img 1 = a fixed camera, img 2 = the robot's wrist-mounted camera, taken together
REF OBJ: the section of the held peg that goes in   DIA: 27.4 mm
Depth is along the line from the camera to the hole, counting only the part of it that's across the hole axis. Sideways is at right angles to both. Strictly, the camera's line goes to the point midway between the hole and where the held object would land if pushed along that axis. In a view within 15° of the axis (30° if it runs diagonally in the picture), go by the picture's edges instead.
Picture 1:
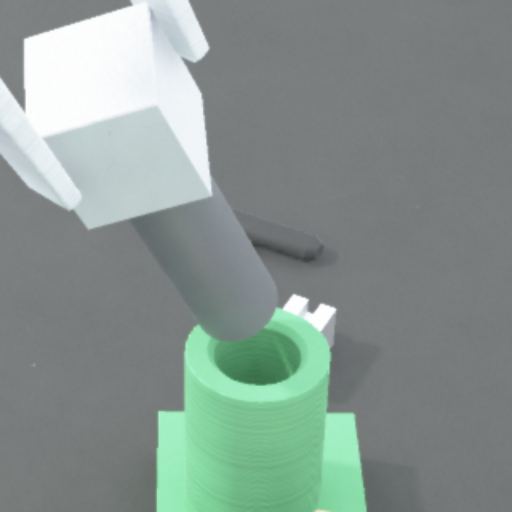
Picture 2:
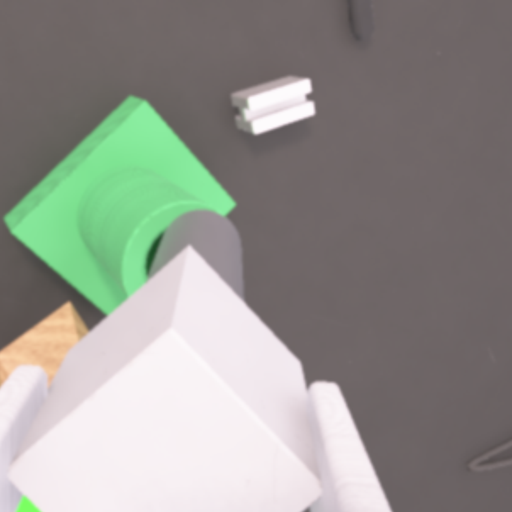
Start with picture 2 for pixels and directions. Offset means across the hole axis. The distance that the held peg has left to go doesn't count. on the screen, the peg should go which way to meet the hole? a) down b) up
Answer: a

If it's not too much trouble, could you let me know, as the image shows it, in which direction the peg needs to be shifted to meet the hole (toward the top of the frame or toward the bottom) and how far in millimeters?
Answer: Toward the bottom of the frame, 8.0 mm

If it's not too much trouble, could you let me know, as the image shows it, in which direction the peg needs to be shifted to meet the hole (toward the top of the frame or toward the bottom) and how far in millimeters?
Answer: Toward the bottom of the frame, 8.0 mm

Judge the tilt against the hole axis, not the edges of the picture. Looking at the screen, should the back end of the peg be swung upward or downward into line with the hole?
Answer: upward

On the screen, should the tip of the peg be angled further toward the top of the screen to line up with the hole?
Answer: No

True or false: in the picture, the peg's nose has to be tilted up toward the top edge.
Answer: False

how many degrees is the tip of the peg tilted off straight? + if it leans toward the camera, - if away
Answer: -22.7°

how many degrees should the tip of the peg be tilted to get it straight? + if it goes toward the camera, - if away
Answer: +22.7°
